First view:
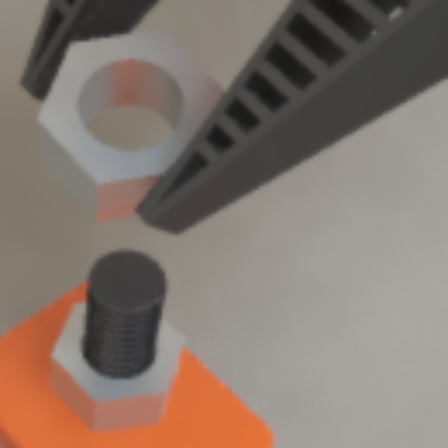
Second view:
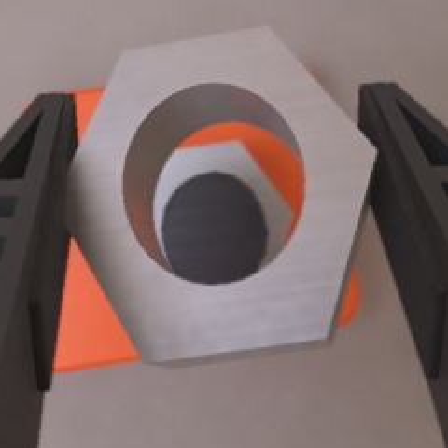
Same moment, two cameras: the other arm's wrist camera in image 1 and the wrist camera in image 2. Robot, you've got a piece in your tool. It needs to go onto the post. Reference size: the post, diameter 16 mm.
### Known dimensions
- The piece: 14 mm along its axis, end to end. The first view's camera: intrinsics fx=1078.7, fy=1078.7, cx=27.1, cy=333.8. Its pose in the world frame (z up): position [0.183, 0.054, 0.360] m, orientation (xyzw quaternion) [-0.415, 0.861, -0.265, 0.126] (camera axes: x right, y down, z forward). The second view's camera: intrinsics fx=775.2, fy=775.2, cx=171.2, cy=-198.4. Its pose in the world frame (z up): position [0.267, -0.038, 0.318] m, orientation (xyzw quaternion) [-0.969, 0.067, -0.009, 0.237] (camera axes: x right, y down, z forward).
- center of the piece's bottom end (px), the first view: (128,148)
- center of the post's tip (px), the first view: (127,278)
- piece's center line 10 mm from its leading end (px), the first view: (130,116)
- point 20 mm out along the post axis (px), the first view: (136,212)
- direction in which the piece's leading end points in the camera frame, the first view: [0.05, 0.34, 0.94]
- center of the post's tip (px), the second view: (214,231)
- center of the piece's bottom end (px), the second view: (232,206)
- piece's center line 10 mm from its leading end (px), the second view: (217,185)
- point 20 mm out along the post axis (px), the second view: (220,236)
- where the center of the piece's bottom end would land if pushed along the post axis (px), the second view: (218,205)
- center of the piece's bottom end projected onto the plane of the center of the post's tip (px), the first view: (112,283)
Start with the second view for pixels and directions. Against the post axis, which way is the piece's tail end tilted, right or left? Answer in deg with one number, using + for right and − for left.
-10
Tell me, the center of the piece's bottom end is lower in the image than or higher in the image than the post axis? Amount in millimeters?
3 mm higher
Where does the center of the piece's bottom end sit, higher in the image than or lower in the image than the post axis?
higher
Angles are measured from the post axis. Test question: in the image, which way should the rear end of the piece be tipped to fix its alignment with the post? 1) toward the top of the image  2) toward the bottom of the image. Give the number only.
2
